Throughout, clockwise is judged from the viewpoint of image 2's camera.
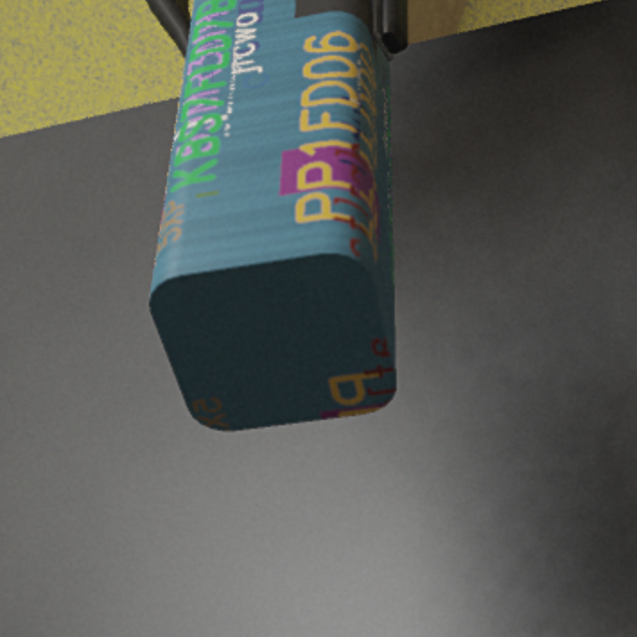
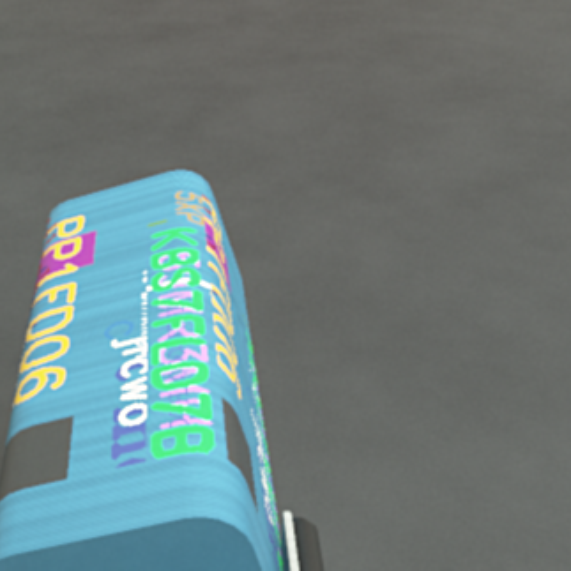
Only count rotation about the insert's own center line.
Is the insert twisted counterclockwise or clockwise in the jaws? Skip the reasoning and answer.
counterclockwise
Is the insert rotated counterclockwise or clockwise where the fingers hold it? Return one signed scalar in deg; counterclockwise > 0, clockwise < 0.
18
